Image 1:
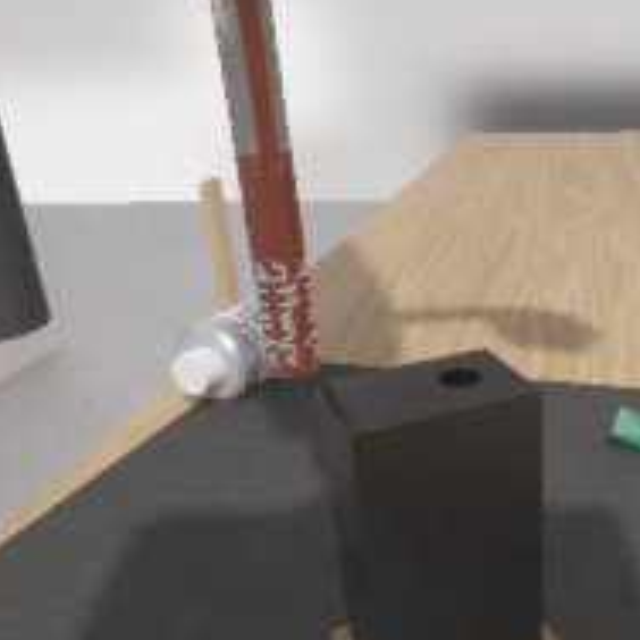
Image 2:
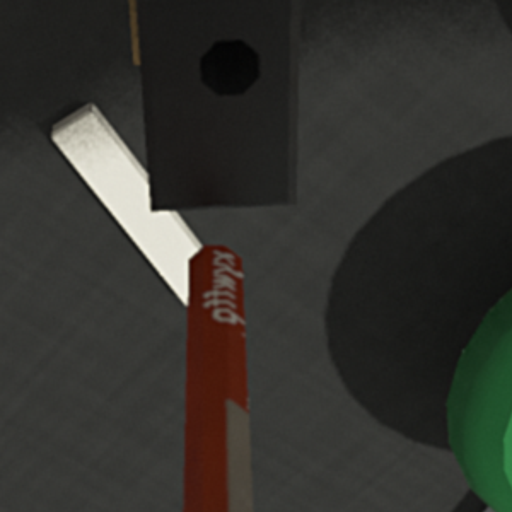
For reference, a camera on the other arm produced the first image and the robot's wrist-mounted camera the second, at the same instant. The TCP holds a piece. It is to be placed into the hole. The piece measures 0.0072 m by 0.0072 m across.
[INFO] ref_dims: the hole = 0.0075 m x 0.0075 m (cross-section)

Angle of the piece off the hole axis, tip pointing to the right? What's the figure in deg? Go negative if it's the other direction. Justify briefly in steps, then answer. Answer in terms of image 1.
Tip at (294, 367)
30 mm back along its center line: (264, 163)
If it were straight, that would be at (265, 164)
The difference has a component of 1.5 px to the left
At about 7.56 px/mm, that's 1.5 / 7.56 = 0.2 mm
Its rear end leans asin(0.2 / 30) = 0° that way
=> 0

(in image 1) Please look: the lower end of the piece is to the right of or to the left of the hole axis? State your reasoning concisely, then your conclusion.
Tip at (294, 367), hole at (459, 377)
Gap along the axis ≈ 6.2 mm
Pushed straight in, it lands at (300, 404)
Its miss has a component of 161.2 px to the left
Scale that way ≈ 6.33 px/mm
Offset = 161.2 / 6.33 = 25.5 mm
=> left

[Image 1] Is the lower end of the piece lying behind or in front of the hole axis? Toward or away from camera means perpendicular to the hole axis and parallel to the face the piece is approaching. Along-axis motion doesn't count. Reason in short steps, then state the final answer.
Image 1: tip at (294, 367), hole at (459, 377)
Image 2: tip at (215, 267), hole at (229, 68)
Let g be the gap along the axis, d the offset away from image 1's camera, and s the offset to the right in image 1
s ≈ -25.5 mm
In image 1 it looks 2.8 mm out along the axis: 0.92 g + 0.4 d + 0.04 s = 2.8
In image 2 it looks -5.1 mm across the axis (right is positive): -0.93 d + 0.37 s = -5.1
Solving: g = 6.2 mm, d = -4.7 mm
=> in front

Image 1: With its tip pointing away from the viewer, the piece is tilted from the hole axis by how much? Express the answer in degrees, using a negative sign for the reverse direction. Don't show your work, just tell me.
-2
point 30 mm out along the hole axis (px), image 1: (450, 194)
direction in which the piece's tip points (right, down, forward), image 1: [0.03, 0.93, 0.37]
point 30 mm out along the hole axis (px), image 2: (244, 192)
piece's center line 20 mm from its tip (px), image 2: (216, 360)
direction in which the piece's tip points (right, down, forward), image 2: [0.04, -0.62, 0.78]
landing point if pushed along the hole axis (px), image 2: (213, 242)
